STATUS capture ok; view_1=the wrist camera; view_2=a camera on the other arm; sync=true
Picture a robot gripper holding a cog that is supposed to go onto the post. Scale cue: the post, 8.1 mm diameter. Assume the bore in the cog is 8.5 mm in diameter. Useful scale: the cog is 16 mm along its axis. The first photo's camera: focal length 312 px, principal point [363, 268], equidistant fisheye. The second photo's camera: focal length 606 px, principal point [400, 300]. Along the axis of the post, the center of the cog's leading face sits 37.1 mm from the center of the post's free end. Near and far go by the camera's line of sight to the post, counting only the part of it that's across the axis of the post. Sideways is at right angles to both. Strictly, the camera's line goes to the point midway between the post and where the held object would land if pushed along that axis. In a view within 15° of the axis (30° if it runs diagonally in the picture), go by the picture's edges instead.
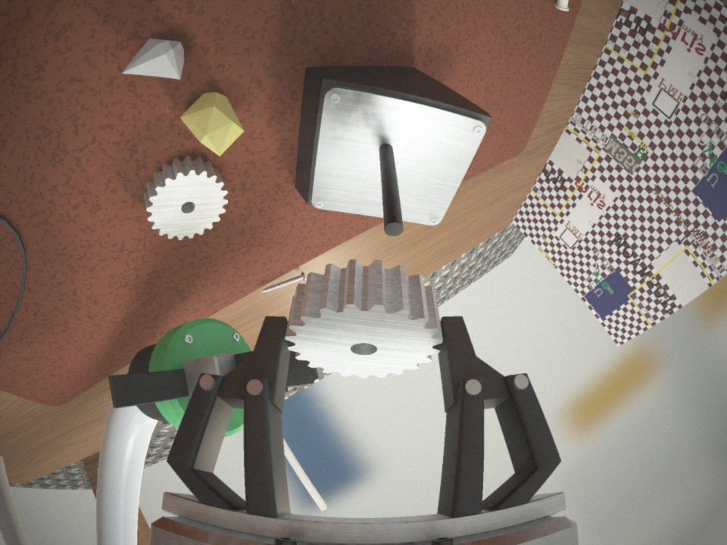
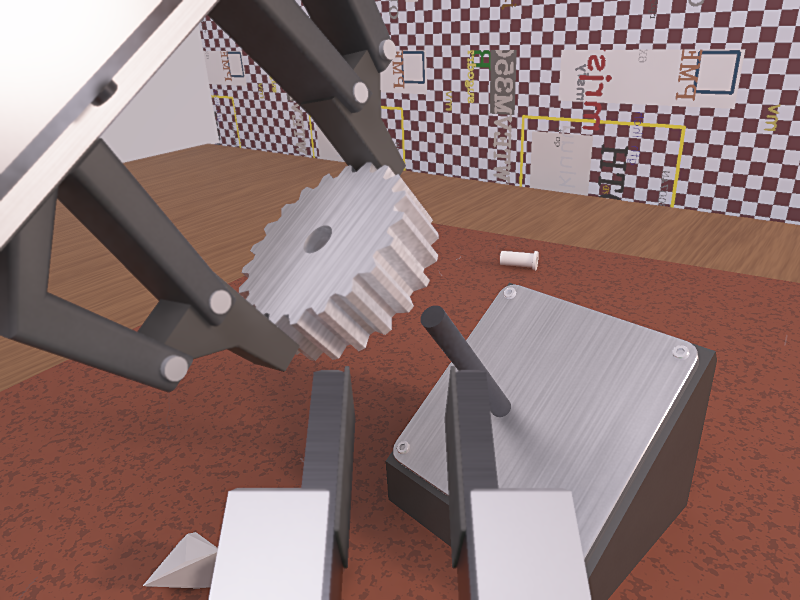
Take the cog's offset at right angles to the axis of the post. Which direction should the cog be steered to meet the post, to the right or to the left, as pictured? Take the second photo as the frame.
It should be steered to the right.
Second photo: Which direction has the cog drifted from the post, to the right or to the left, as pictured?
It has drifted to the left.
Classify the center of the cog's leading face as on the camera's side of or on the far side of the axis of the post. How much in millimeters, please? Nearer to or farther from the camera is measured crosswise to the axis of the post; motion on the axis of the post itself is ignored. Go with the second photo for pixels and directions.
camera's side, 6.7 mm
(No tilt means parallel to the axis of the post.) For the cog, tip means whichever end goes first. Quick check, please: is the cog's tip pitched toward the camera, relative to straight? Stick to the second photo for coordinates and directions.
Yes
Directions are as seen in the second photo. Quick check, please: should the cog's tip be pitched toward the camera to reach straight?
No
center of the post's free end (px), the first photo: [393, 229]
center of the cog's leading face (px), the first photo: [364, 308]
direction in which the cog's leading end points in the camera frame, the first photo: [0.02, -0.74, 0.67]
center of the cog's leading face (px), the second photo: [354, 276]
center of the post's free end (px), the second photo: [432, 316]
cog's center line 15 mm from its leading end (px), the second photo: [319, 240]
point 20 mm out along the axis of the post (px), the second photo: [403, 277]
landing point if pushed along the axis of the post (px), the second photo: [416, 350]
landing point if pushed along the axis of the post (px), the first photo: [364, 230]
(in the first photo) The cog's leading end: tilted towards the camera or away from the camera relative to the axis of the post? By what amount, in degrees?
away, 5 degrees
